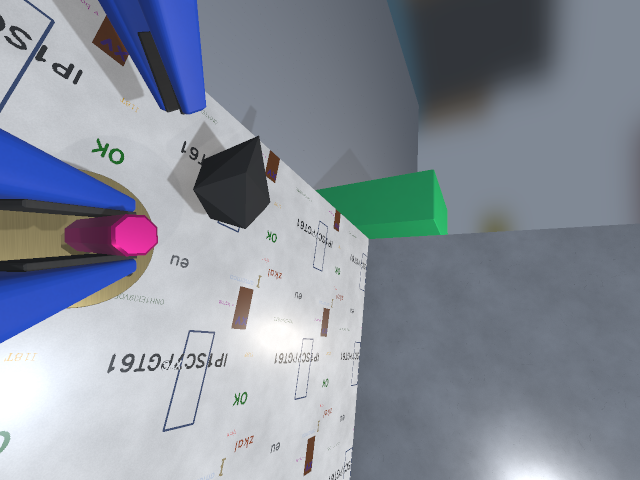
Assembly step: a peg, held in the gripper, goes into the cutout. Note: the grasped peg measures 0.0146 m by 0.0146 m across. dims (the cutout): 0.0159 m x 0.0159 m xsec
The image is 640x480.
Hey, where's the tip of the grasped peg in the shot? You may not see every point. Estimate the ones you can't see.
(84, 235)
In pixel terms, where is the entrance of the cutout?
(79, 241)
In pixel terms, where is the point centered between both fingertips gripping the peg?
(119, 235)
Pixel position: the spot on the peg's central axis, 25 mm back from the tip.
(103, 235)
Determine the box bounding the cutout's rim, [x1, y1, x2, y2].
[60, 226, 97, 255]
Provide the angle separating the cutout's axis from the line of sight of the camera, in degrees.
17
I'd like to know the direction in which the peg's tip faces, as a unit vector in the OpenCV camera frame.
[-0.82, -0.01, 0.58]
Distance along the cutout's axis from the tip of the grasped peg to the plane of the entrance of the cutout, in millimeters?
30.0 mm
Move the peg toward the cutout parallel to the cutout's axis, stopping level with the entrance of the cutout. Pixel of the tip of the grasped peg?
(62, 238)
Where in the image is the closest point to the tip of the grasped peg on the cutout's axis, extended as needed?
(103, 238)
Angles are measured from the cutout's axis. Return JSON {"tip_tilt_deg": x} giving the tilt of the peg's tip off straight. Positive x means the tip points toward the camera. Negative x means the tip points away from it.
{"tip_tilt_deg": -4}
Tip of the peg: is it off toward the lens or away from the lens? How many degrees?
Away from the lens, 4°
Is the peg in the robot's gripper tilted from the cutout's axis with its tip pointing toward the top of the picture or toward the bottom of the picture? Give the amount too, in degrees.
3° up
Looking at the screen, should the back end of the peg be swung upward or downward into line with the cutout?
upward
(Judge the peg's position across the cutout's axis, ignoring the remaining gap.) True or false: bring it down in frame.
True
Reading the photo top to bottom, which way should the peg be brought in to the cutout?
Toward the bottom
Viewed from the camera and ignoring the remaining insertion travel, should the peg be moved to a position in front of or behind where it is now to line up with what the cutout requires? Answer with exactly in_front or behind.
behind
